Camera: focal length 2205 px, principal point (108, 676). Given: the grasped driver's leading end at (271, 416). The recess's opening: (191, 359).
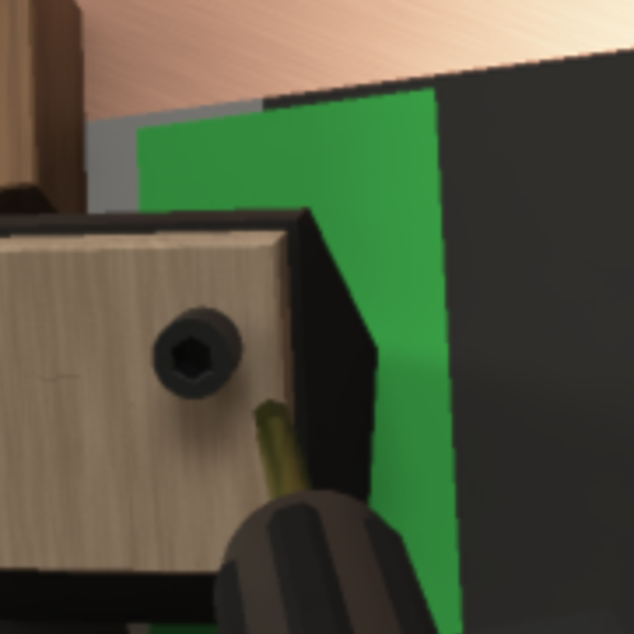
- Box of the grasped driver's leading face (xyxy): [253, 398, 289, 434]
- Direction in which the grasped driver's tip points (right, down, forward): [0.00, -0.38, 0.93]
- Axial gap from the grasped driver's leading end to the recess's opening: 1.8 mm
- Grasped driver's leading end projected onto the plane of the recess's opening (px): (273, 413)
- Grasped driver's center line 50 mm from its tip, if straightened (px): (186, 529)
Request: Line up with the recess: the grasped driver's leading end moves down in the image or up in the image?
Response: Up
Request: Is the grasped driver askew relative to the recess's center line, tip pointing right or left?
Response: Left
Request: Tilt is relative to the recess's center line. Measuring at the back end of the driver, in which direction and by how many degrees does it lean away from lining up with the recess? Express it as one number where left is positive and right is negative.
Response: -15°
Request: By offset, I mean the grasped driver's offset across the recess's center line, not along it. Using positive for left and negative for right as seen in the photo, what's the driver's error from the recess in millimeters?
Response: -11.6 mm
